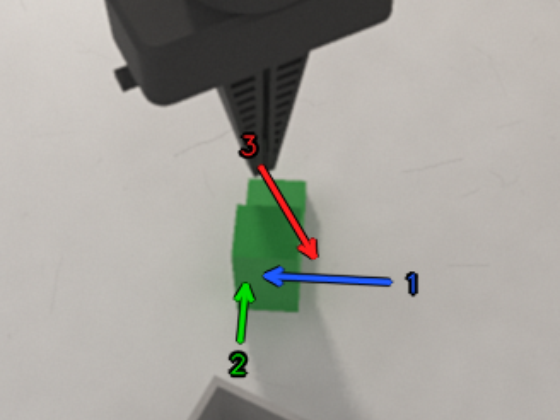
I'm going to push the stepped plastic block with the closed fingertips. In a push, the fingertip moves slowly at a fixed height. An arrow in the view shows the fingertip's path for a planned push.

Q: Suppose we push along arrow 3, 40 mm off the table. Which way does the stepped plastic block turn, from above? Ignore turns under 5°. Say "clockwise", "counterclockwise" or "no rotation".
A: clockwise
